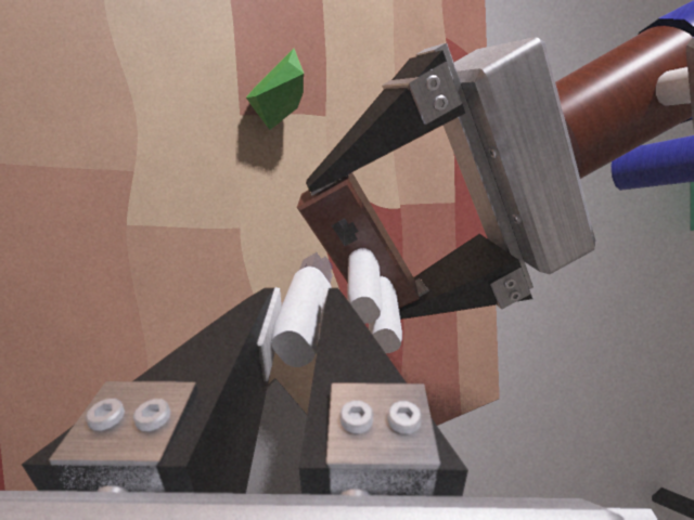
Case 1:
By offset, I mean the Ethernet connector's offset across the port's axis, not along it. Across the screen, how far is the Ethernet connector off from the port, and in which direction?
10 mm to the left

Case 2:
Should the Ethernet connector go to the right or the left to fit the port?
It should go to the right.

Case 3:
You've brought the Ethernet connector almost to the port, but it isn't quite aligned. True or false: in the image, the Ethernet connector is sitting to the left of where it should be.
True

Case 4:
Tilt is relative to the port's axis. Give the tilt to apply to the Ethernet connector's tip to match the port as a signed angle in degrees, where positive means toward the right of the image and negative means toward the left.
-3°

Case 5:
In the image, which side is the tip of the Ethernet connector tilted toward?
Right

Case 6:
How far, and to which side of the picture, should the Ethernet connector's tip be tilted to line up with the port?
3° to the left

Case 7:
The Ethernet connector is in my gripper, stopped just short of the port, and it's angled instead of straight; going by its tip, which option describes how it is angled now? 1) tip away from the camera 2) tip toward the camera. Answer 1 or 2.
1

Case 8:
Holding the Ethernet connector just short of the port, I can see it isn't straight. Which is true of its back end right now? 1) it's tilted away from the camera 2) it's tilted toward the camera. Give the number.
2

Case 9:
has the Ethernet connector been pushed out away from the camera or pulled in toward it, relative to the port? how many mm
pushed out away from the camera, 5 mm

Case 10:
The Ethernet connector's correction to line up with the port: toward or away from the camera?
Toward

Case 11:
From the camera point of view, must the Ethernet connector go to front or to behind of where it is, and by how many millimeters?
To front, 5 mm
